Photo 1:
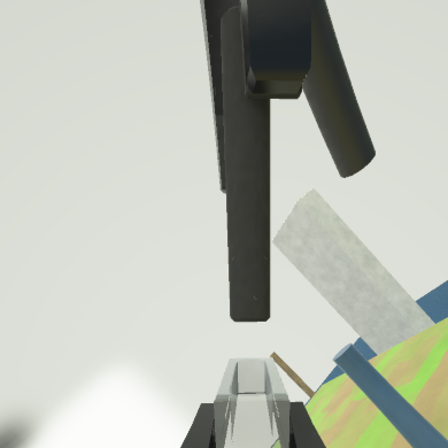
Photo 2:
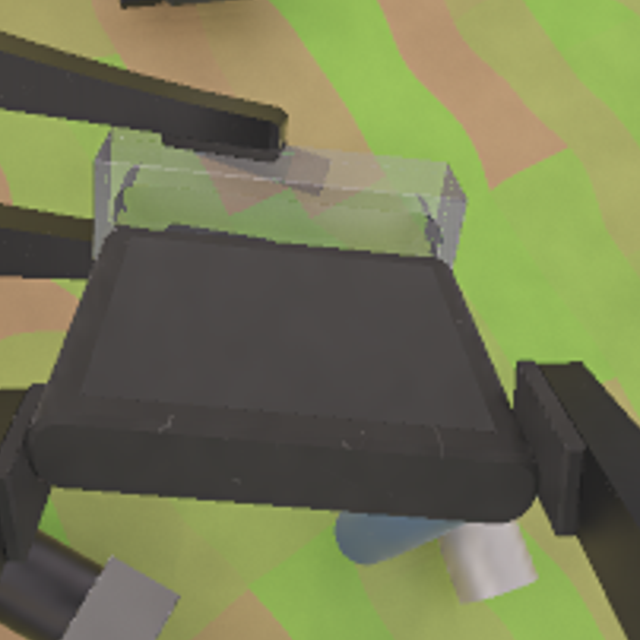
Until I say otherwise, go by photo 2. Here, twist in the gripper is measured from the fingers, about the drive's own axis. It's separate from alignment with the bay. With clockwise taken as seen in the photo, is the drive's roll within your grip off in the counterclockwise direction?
No

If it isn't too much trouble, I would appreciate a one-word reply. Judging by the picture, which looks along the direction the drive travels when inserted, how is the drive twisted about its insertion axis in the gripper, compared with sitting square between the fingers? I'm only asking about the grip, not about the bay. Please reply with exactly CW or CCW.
CW
